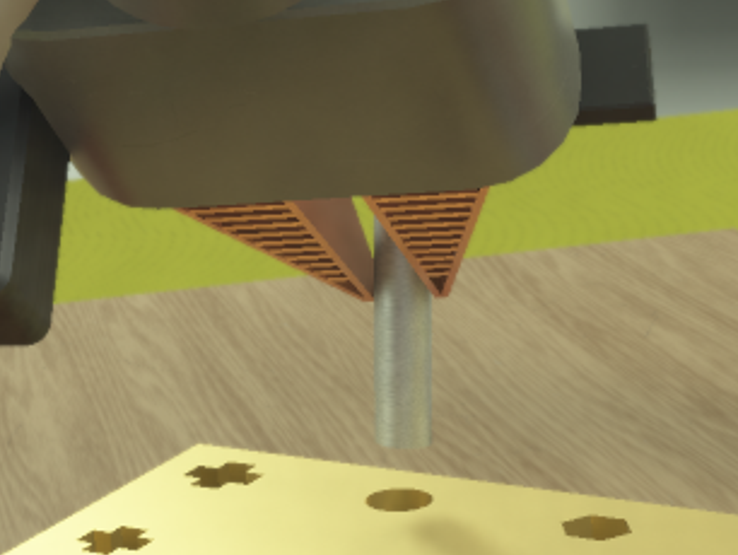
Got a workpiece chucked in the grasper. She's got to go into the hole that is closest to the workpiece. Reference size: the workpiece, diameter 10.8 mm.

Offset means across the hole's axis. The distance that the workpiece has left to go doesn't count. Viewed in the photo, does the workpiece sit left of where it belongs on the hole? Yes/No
No
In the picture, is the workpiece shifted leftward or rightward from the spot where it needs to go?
It's shifted rightward.
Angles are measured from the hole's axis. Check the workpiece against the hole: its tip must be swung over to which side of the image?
Right
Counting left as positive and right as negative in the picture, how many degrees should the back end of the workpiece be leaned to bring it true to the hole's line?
4°
